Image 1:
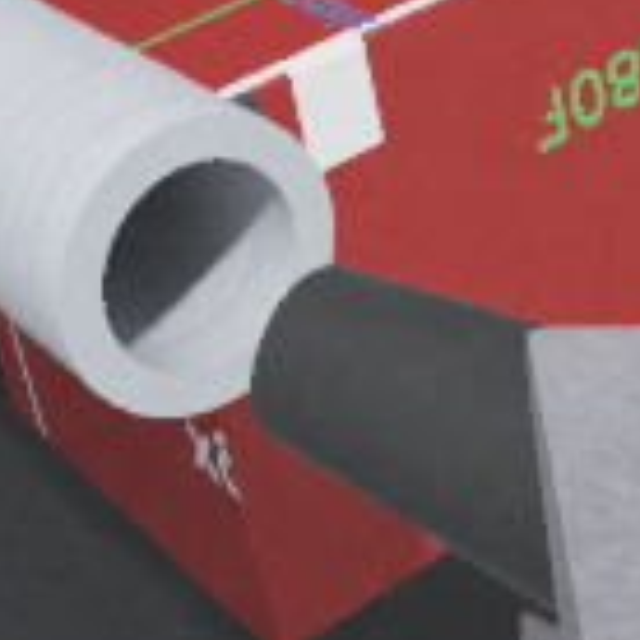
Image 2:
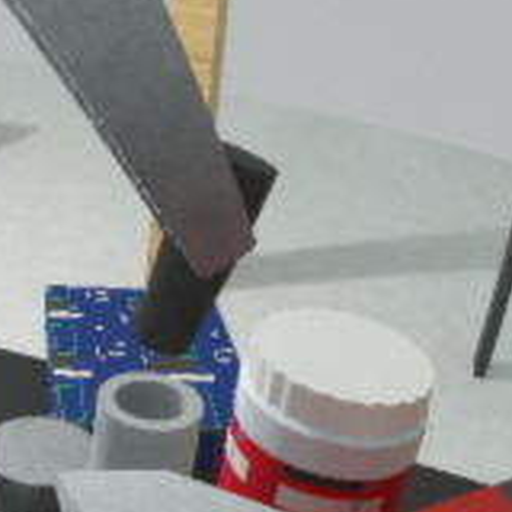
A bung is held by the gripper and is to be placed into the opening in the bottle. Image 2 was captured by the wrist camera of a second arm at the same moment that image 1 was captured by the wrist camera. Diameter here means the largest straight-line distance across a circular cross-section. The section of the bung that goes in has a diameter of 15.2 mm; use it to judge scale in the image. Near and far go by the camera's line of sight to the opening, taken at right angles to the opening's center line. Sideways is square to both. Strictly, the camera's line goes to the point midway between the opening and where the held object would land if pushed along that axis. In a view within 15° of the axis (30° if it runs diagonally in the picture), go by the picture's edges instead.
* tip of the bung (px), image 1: x=314, y=353
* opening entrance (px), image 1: x=202, y=266
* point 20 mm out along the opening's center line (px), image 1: x=362, y=374
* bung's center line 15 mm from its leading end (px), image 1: x=500, y=437
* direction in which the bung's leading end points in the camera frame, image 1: [-0.75, -0.18, 0.64]
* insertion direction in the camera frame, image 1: [-0.55, -0.18, 0.81]
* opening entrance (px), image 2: x=150, y=399
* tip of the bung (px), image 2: x=159, y=340
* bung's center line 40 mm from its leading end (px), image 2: x=236, y=161
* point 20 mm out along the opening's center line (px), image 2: x=162, y=315
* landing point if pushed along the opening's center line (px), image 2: x=151, y=401
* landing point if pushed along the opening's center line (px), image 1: x=201, y=276
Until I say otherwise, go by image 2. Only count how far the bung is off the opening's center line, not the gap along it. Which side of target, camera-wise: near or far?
Near.
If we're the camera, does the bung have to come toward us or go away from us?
away from us
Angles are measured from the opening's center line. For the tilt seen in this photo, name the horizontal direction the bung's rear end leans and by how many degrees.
Right, 14.8°
